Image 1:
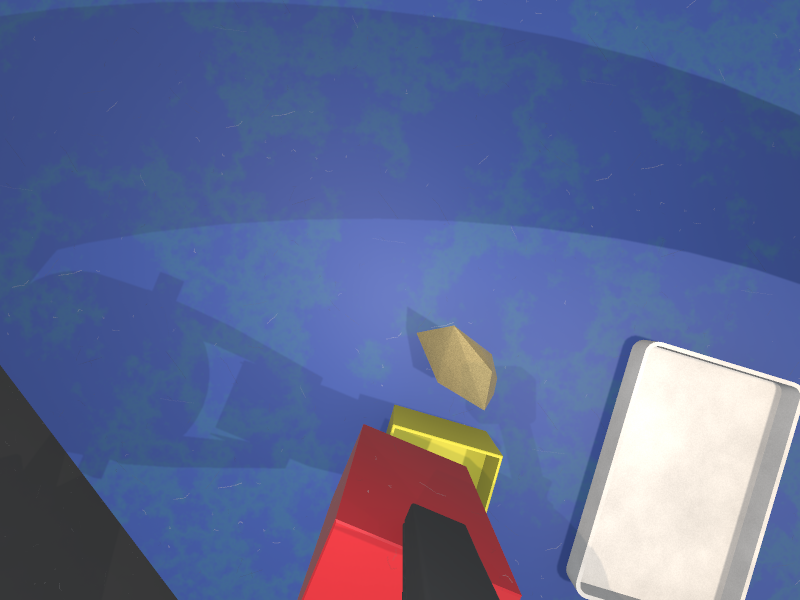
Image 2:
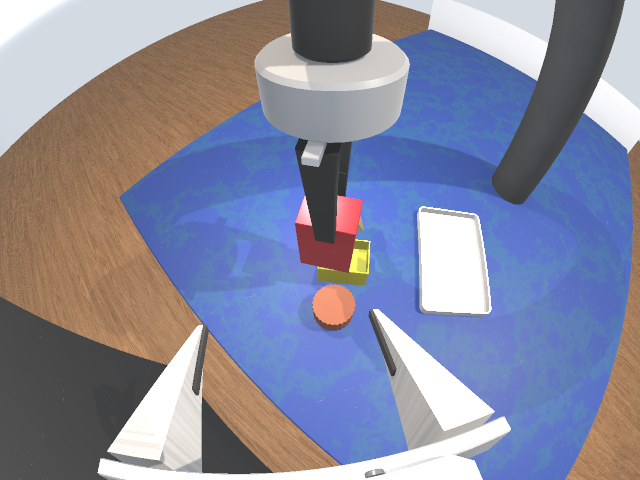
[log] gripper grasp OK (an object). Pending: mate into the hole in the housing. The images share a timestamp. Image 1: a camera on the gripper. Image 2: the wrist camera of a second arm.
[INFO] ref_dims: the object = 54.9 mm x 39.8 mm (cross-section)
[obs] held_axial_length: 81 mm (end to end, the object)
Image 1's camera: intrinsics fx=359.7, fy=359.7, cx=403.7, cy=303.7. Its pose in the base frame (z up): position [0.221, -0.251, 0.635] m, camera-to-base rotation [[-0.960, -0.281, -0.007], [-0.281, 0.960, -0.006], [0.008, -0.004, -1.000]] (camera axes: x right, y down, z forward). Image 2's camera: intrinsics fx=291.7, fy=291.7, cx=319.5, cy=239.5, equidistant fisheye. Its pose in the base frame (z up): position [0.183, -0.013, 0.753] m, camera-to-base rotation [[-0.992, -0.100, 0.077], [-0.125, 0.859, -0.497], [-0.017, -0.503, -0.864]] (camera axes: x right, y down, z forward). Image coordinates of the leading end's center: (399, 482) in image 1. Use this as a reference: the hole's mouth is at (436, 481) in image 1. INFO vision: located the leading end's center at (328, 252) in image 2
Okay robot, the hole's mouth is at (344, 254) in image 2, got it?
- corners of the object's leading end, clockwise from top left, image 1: (364, 424), (464, 466), (434, 539), (333, 497)
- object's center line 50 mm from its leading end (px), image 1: (399, 550)
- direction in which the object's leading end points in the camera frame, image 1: [-0.02, 0.01, 1.00]
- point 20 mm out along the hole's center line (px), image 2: (345, 246)
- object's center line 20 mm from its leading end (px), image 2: (328, 244)
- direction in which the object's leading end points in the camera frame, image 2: [0.01, 0.51, 0.86]
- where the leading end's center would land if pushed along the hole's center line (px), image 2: (328, 254)
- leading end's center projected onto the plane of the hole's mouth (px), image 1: (399, 476)
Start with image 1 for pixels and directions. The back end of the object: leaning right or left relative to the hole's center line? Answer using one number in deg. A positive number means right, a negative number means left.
1
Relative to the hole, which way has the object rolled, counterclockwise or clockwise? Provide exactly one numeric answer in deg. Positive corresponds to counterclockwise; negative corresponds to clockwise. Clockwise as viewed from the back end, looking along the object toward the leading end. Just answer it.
-6
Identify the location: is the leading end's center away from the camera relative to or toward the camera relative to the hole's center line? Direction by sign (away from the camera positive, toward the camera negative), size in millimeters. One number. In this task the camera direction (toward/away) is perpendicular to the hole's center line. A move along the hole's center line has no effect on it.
-4.2
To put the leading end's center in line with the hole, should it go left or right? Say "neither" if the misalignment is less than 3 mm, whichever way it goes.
right
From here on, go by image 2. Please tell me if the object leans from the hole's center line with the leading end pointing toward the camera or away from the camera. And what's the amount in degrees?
0°
